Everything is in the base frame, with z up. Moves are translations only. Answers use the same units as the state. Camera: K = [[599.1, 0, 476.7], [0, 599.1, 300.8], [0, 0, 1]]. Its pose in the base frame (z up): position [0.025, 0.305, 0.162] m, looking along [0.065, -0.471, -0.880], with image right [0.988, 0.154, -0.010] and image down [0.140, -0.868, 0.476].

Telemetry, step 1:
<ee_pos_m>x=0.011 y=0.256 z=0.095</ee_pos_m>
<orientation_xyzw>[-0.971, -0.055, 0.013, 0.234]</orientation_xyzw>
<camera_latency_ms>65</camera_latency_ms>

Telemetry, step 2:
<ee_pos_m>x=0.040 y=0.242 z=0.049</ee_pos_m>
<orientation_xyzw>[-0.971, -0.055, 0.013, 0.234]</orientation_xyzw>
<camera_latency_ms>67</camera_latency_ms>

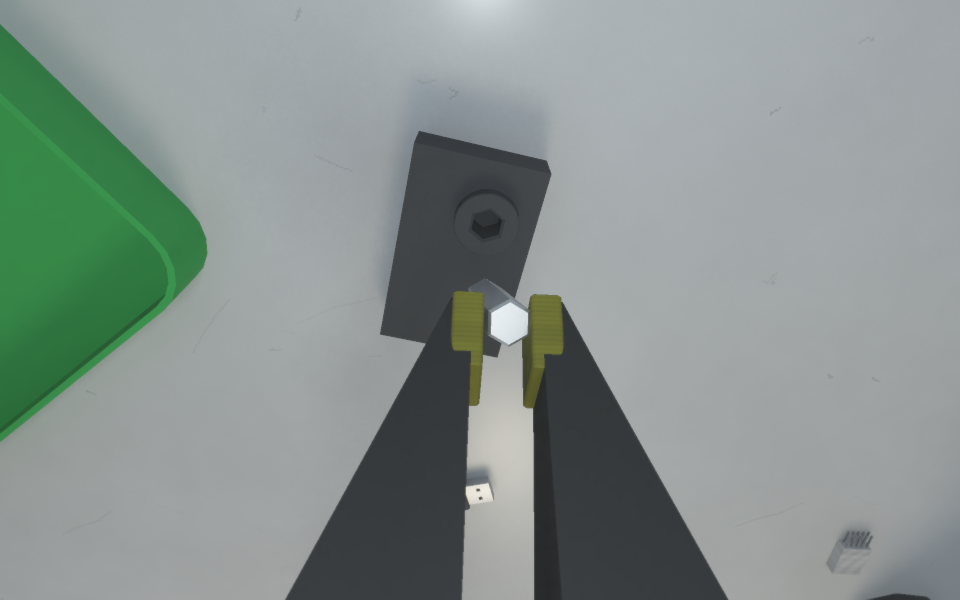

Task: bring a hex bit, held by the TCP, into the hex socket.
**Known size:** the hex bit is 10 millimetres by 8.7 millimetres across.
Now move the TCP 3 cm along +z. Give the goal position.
x=0.040 y=0.242 z=0.079
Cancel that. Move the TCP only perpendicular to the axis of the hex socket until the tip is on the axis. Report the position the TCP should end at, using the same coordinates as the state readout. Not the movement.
x=0.040 y=0.245 z=0.049
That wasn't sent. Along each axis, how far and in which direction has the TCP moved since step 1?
x=0.029 y=-0.014 z=-0.046
